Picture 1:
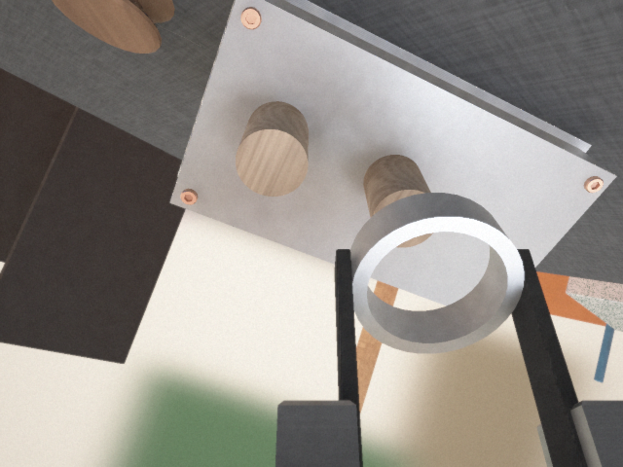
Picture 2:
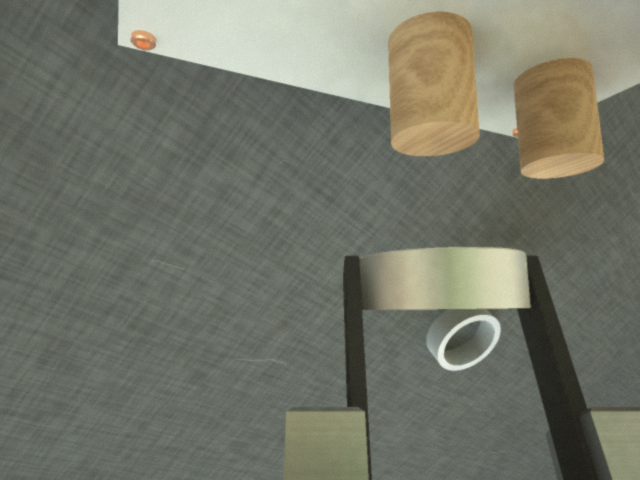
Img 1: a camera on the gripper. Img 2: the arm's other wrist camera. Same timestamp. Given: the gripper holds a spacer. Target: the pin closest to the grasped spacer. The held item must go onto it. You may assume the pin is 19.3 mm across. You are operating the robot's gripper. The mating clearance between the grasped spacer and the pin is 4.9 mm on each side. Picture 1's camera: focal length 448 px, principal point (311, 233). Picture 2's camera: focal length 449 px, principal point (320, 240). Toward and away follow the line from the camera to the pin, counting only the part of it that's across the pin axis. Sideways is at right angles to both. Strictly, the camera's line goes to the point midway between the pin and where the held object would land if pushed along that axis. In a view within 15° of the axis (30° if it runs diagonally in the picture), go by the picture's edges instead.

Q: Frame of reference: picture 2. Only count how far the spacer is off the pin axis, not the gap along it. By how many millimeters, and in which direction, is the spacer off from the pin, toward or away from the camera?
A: 3.9 mm away from the camera

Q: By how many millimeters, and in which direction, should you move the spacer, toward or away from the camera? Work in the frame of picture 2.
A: 3.9 mm toward the camera

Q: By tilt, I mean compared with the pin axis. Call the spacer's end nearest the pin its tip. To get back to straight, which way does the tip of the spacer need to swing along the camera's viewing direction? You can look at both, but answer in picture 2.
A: Away from the camera
